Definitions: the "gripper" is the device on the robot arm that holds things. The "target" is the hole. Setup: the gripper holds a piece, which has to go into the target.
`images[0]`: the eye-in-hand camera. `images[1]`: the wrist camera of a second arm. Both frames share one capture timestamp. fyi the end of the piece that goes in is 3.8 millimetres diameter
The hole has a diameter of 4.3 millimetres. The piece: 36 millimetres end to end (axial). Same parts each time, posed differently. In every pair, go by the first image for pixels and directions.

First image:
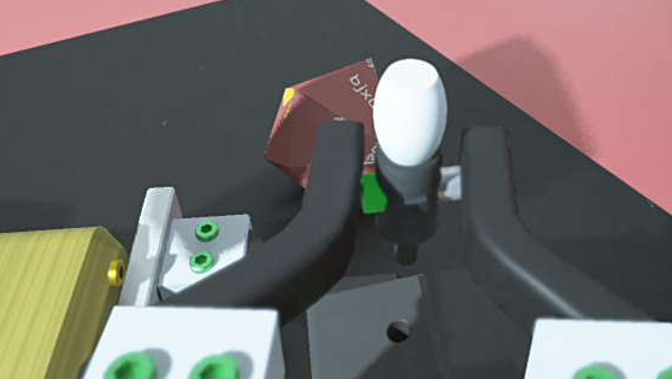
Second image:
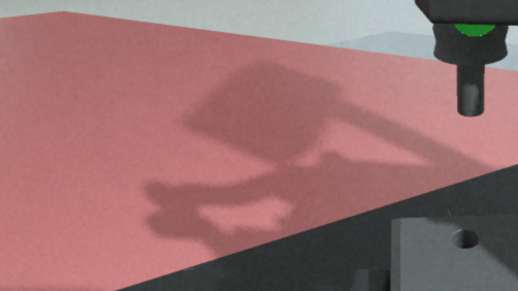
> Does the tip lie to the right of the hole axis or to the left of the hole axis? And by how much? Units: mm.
Right, 3.2 mm
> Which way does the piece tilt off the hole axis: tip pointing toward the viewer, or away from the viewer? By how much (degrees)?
Toward, 1°
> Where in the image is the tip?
[406, 256]
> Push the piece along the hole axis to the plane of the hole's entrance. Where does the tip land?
[416, 329]
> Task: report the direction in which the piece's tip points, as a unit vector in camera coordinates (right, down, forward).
[-0.03, 0.81, 0.58]
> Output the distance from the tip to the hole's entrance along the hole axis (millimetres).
21.1 mm

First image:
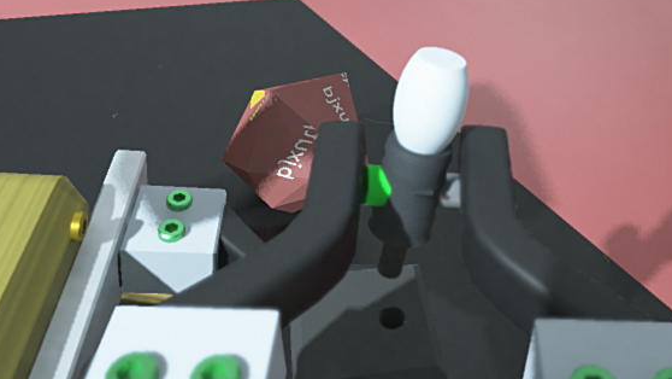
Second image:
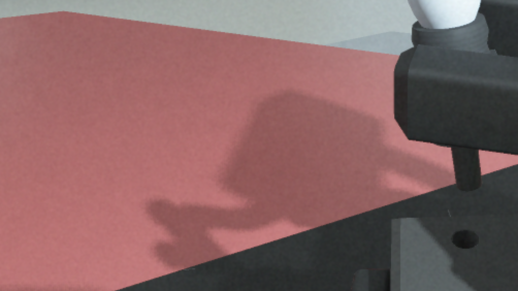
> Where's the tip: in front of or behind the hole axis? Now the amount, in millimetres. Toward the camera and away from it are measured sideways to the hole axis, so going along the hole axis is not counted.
In front, 0.5 mm
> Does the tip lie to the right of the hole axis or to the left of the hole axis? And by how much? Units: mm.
Left, 1.1 mm
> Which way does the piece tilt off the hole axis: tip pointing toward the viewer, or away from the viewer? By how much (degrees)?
Toward, 9°
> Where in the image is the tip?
[389, 270]
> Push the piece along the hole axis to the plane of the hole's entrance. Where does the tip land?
[385, 319]
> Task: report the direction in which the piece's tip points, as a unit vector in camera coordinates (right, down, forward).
[-0.21, 0.90, 0.38]
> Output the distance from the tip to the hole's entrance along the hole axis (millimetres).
11.6 mm

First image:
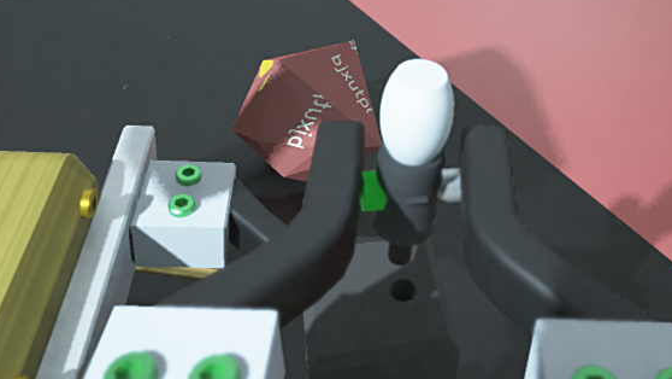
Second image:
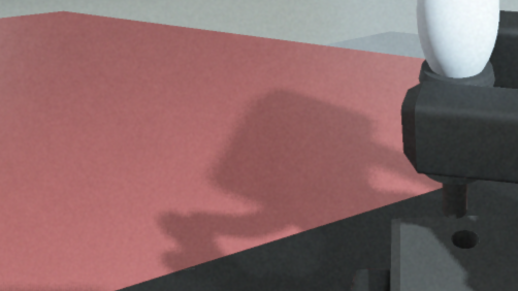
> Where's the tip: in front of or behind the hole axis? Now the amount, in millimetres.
Behind, 1.7 mm
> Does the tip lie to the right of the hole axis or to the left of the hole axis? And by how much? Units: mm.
Left, 0.9 mm
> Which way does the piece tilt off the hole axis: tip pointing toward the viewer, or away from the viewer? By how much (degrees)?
0°
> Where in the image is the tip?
[399, 256]
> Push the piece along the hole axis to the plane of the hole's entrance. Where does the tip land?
[397, 281]
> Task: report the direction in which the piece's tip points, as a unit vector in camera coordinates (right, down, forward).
[-0.09, 0.81, 0.57]
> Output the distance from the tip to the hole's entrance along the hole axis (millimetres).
6.2 mm

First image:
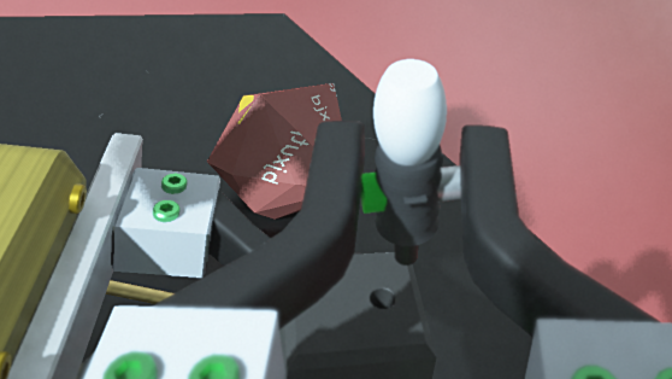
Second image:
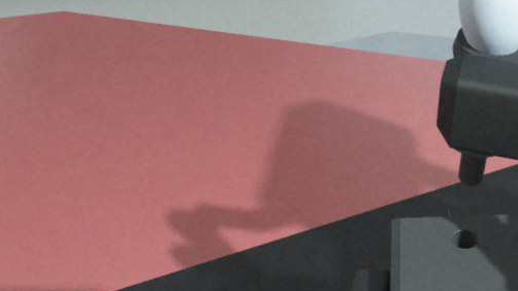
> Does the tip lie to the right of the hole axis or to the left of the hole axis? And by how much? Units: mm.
Right, 2.7 mm
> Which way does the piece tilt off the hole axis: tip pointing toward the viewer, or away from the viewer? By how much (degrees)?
Away, 7°
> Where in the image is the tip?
[406, 256]
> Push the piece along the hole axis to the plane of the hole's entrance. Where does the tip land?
[398, 300]
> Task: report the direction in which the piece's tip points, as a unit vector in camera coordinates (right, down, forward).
[-0.03, 0.81, 0.58]
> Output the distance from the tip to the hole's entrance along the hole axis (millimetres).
10.1 mm

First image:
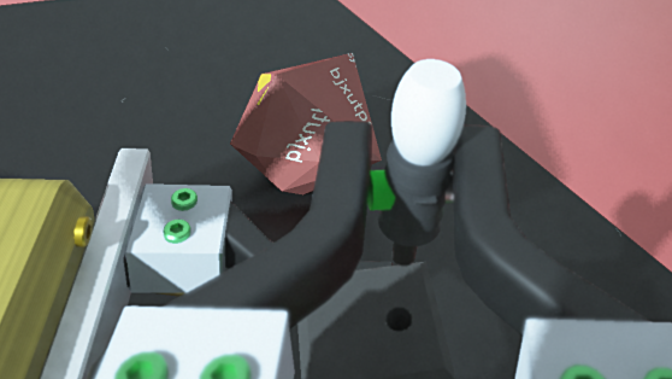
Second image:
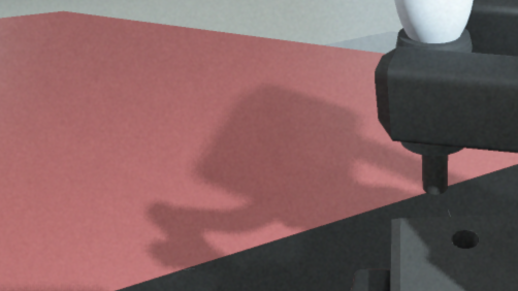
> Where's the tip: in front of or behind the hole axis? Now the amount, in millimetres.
Behind, 4.8 mm
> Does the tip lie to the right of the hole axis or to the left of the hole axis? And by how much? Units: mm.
Right, 0.1 mm
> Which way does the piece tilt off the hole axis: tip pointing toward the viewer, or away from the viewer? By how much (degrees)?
Toward, 1°
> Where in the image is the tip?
[403, 257]
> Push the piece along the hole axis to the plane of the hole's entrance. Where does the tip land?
[401, 294]
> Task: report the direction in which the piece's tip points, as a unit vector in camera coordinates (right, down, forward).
[-0.13, 0.82, 0.57]
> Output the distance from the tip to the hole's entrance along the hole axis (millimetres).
9.4 mm

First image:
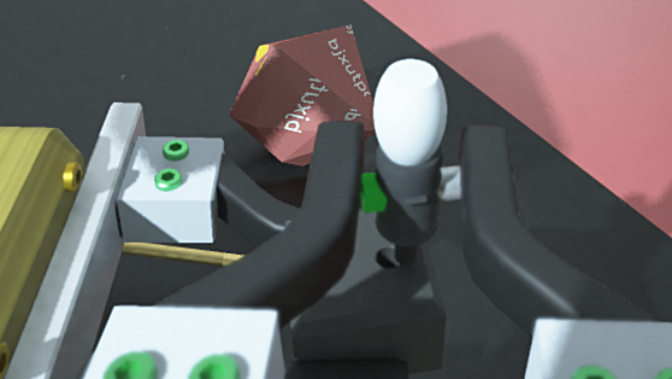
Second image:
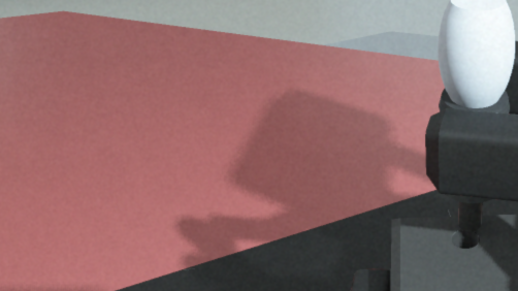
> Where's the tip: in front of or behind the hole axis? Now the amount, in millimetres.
In front, 0.4 mm
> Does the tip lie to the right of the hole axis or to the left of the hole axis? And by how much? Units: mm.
Right, 2.8 mm
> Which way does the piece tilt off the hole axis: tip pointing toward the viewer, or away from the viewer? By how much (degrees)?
0°
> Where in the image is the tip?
[406, 256]
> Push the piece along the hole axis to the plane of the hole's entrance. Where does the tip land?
[406, 259]
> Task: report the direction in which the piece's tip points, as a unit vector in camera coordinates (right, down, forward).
[-0.03, 0.81, 0.58]
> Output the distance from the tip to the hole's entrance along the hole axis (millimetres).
0.7 mm
